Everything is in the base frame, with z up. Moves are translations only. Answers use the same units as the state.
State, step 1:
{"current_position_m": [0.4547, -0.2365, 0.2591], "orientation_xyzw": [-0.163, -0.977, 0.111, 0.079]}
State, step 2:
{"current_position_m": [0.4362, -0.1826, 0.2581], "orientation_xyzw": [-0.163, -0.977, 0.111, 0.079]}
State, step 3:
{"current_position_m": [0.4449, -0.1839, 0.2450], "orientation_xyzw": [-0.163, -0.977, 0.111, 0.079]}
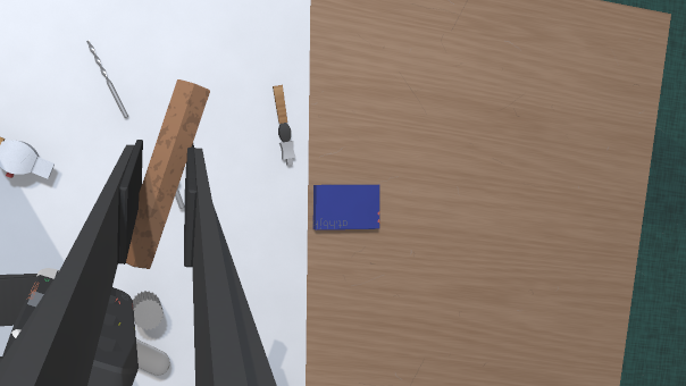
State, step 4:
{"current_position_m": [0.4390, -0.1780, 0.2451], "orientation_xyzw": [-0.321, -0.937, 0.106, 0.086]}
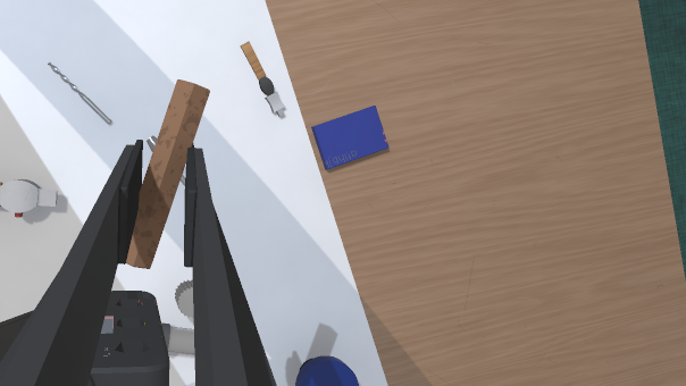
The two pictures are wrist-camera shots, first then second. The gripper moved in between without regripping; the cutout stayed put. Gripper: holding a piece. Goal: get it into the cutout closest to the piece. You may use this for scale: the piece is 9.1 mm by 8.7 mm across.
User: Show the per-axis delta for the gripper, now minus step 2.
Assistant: [0.0028, 0.0046, -0.0130]
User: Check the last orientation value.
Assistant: [-0.321, -0.937, 0.106, 0.086]
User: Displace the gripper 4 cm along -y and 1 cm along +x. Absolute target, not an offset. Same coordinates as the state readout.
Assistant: [0.4490, -0.2180, 0.2451]
